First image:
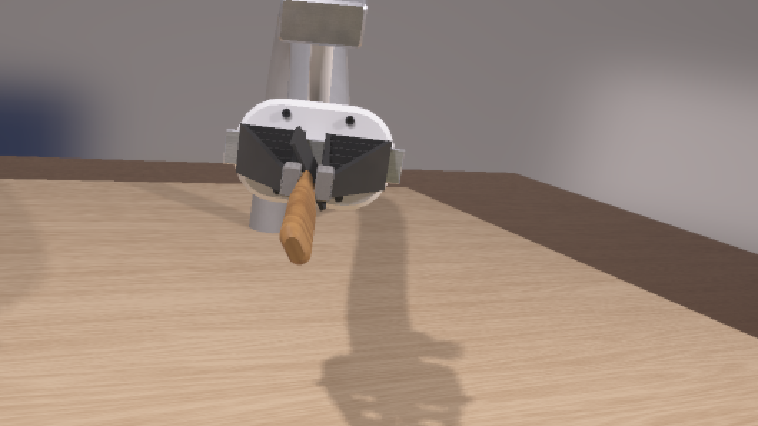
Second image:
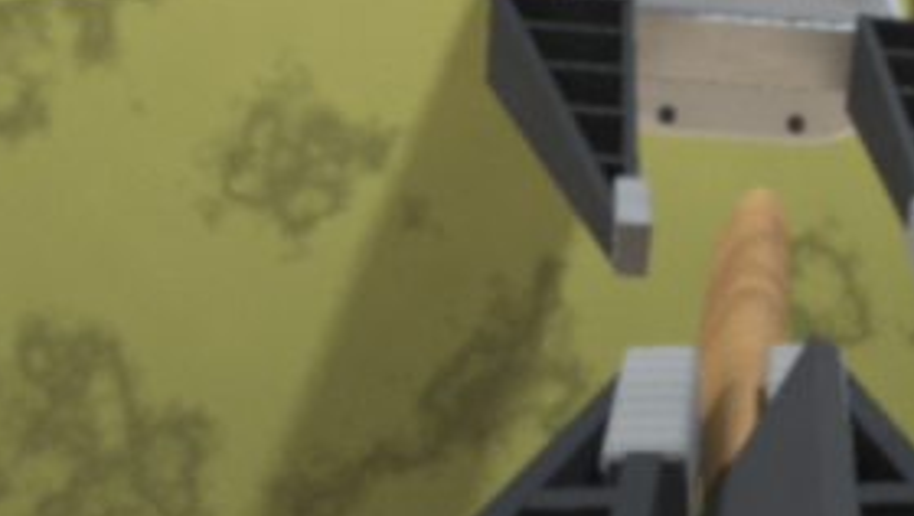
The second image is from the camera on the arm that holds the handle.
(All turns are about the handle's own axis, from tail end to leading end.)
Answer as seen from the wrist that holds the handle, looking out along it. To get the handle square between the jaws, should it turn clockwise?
no
